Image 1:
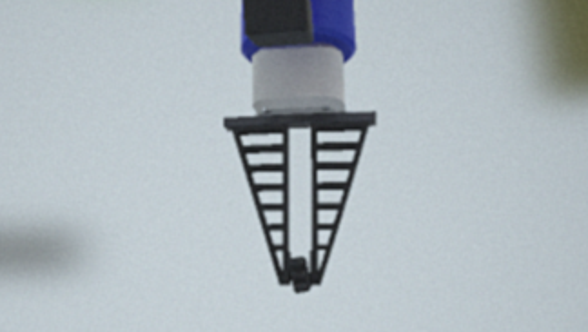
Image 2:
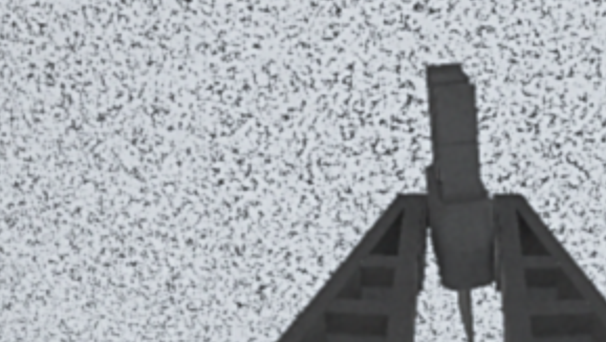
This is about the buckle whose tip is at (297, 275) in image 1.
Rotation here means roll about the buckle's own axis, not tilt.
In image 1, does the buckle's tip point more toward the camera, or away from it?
Toward
